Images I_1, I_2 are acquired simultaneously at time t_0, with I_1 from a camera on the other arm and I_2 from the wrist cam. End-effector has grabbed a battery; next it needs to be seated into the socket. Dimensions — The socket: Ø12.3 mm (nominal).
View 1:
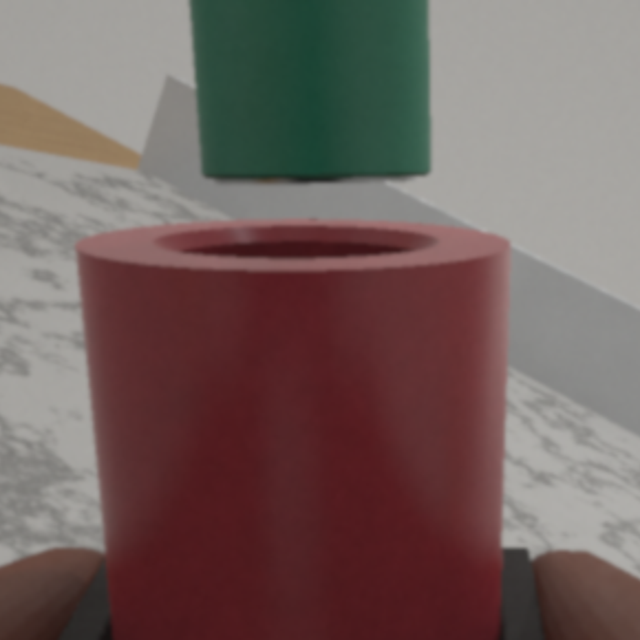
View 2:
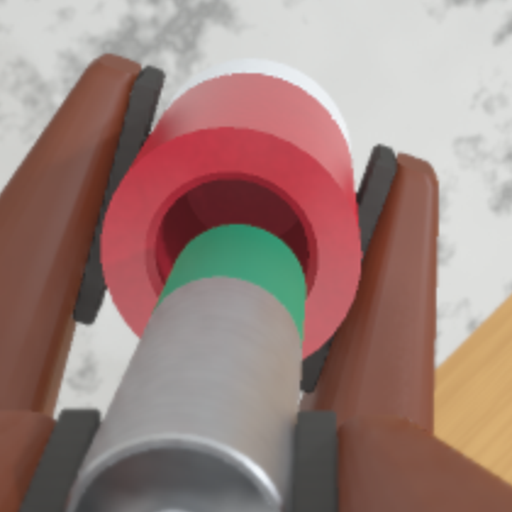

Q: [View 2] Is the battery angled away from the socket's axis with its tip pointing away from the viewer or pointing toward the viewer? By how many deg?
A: away, 3 degrees
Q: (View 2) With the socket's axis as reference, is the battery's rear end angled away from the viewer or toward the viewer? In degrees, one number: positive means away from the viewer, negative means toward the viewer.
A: -3
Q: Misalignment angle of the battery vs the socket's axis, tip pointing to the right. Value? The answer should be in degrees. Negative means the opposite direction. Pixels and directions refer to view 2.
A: 1
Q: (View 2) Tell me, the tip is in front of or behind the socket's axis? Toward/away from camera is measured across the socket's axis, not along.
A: behind
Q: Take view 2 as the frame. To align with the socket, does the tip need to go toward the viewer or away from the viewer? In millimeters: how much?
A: toward, 2 mm
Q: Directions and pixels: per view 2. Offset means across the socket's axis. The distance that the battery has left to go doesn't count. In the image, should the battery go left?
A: Yes
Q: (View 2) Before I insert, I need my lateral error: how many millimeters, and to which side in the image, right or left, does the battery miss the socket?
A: 1 mm, right
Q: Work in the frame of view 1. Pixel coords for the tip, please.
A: (317, 181)
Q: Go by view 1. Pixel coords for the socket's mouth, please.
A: (297, 240)
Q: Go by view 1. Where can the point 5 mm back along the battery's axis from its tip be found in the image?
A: (312, 65)
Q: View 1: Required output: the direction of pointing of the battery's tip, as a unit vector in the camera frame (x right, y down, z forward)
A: [0.01, 0.95, 0.30]
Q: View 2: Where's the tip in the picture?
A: (238, 290)
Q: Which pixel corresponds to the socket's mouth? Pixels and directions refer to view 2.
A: (231, 257)
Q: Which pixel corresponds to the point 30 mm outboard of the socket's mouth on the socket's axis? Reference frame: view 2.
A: (198, 408)
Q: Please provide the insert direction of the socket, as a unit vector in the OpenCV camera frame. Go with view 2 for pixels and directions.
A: [-0.02, -0.40, 0.92]
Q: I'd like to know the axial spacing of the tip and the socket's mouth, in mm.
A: 3 mm
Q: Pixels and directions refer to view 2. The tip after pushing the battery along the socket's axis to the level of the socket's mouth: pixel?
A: (240, 279)
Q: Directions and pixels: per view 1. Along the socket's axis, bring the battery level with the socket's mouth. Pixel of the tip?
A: (319, 244)
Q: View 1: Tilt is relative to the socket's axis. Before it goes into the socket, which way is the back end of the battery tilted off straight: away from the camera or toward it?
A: The back end is tilted 3° away from the camera.
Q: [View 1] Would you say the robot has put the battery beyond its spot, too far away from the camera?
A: No
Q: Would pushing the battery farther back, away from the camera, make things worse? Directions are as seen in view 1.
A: No
